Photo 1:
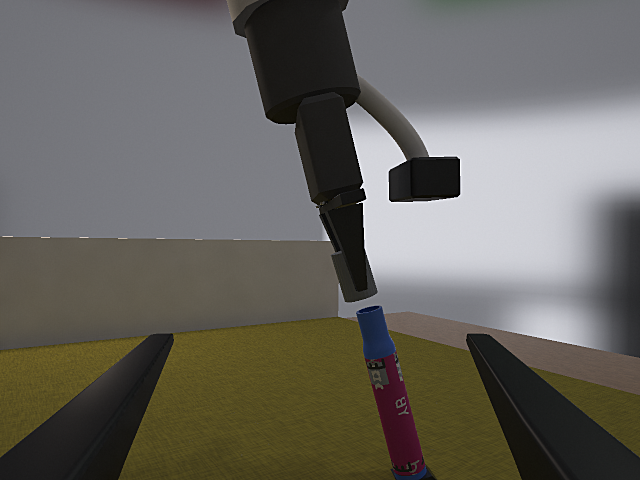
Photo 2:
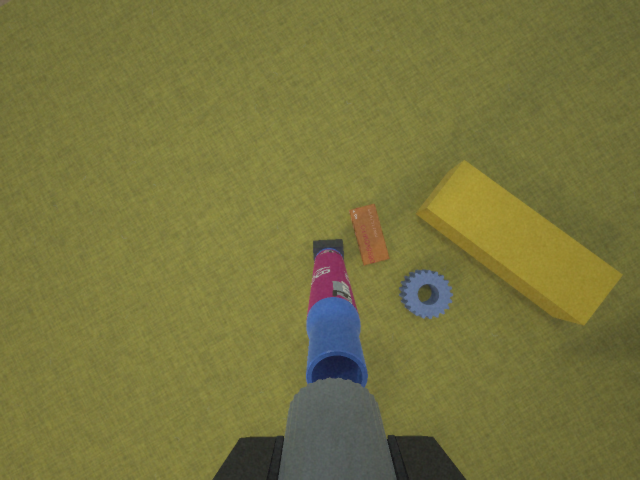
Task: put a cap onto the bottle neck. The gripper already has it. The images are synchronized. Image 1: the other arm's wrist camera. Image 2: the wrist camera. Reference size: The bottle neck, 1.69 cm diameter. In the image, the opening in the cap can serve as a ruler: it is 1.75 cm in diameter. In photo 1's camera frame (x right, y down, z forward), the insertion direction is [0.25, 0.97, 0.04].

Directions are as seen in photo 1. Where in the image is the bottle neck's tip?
(368, 309)
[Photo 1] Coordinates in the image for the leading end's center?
(361, 296)
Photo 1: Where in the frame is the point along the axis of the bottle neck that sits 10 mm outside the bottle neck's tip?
(364, 294)
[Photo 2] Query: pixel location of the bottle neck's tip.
(336, 377)
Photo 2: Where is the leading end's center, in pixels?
(333, 414)
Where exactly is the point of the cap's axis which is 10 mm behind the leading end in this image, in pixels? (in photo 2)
(336, 462)
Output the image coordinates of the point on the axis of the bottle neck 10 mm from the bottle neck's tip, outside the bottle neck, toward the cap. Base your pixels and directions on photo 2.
(339, 410)
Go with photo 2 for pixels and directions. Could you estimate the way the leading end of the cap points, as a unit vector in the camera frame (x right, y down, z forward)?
[0.02, -0.27, 0.96]
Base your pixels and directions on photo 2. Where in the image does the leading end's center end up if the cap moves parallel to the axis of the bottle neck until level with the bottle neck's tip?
(332, 385)
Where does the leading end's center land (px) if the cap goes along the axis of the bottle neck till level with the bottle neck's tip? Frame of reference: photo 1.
(364, 310)
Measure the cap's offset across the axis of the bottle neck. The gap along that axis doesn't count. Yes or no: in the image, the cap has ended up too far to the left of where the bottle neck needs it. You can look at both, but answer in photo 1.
Yes
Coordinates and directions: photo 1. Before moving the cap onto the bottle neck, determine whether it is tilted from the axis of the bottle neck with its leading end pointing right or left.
right
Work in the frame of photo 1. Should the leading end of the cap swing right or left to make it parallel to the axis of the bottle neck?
left
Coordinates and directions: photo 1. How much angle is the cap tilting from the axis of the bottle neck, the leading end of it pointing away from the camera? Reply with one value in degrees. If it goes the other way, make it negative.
+1
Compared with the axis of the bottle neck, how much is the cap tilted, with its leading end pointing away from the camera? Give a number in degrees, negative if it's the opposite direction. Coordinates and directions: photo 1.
+1
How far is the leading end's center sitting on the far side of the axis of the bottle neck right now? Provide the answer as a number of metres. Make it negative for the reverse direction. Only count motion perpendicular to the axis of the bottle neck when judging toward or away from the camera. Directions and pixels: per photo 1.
+0.0009
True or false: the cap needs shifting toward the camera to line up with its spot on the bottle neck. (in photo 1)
True
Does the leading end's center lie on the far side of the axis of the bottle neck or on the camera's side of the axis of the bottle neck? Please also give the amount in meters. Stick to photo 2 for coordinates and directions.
far side, 0.0025 m
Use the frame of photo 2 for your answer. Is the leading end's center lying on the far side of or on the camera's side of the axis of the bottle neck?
far side
